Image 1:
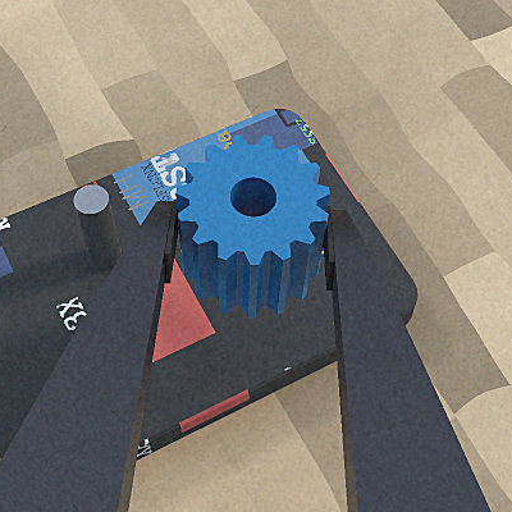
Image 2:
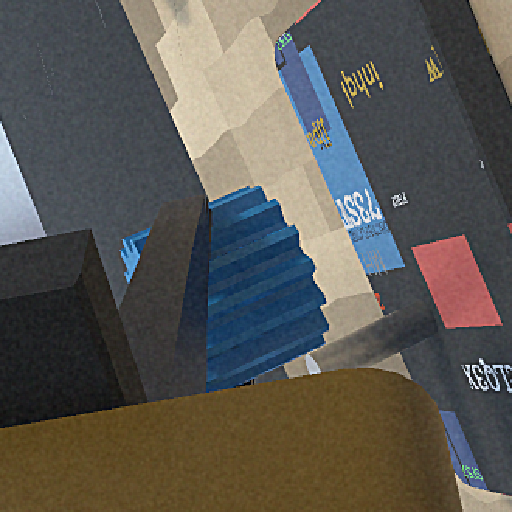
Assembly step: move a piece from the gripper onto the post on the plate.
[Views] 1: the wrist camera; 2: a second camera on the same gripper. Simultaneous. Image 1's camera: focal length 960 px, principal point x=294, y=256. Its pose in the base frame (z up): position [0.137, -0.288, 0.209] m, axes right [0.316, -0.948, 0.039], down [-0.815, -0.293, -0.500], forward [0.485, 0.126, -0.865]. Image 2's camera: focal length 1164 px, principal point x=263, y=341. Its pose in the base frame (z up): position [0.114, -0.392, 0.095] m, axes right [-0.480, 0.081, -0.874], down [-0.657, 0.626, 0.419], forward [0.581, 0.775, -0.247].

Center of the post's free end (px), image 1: x=91, y=199
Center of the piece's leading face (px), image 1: x=250, y=255
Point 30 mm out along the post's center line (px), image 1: x=68, y=112
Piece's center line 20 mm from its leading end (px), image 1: x=253, y=202
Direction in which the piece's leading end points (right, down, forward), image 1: [-0.06, 0.49, 0.87]
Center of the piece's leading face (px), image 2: x=283, y=267
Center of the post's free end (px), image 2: x=315, y=372
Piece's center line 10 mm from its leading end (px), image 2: x=228, y=291
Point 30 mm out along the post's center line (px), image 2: x=174, y=441
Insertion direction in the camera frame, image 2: [0.87, -0.42, 0.25]
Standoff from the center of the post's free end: 6.9 mm
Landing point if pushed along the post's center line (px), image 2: x=320, y=250
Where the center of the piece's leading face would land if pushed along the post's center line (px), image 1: x=250, y=272
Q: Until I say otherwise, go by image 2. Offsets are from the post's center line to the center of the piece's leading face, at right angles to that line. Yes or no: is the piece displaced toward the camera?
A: Yes
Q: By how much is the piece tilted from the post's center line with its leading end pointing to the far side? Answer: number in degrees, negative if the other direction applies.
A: +1
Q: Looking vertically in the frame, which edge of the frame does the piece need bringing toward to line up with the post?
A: The bottom edge
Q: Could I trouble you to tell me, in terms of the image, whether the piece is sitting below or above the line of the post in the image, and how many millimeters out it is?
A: Above, 18.8 mm
